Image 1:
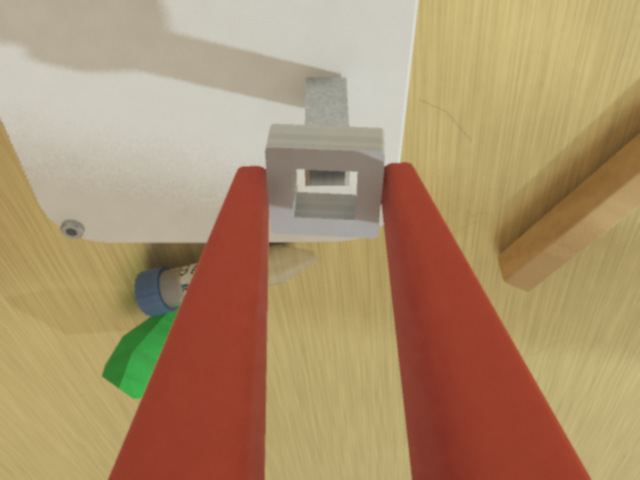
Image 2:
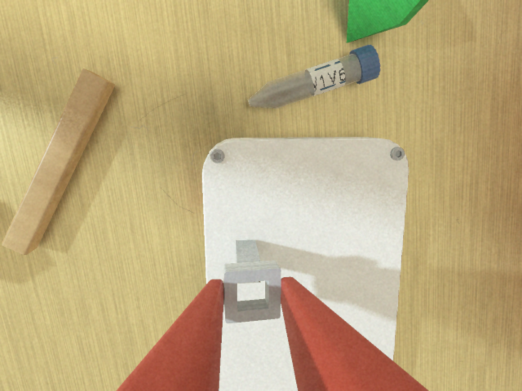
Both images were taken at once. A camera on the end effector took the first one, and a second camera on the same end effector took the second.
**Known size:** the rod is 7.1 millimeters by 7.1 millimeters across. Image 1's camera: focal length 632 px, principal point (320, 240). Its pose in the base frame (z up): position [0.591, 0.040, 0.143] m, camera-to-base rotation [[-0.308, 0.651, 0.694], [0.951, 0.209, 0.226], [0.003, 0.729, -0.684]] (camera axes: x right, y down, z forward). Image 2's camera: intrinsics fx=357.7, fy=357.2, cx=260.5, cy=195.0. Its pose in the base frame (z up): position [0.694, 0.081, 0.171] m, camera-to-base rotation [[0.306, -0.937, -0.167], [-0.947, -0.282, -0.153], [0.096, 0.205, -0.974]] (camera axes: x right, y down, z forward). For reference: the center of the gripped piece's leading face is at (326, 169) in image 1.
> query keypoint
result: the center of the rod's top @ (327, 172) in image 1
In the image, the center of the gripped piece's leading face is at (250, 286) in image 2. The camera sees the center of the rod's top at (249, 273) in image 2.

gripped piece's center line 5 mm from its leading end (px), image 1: (324, 191)
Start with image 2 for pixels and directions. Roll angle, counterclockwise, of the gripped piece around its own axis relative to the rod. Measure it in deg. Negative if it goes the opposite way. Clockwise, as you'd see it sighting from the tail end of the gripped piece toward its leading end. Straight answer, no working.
0
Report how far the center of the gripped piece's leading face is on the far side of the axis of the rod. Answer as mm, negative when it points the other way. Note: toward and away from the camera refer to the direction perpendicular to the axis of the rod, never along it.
2.9
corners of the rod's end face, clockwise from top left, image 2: (239, 265), (258, 264), (258, 281), (240, 282)
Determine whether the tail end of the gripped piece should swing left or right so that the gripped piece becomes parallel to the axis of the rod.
left
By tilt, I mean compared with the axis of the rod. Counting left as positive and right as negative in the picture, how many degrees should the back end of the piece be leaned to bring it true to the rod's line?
4°
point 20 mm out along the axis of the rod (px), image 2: (254, 306)
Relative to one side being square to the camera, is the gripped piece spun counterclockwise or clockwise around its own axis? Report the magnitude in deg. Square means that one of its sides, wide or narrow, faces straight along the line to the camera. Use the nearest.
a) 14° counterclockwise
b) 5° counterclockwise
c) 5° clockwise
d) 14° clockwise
d
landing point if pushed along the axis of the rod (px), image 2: (249, 282)
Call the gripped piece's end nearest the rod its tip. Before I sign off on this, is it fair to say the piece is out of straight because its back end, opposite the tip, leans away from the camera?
Yes
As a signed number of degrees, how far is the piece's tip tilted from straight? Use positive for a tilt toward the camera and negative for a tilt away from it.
+2°
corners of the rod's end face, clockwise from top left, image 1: (308, 158), (345, 158), (345, 185), (309, 185)
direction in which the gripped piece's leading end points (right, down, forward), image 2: [-0.17, -0.24, 0.96]
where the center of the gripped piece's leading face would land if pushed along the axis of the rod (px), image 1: (326, 157)
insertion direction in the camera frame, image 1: [0.00, -0.73, 0.68]
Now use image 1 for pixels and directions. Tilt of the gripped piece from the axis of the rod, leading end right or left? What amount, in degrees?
right, 4°
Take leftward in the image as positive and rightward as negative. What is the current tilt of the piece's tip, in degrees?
-4°
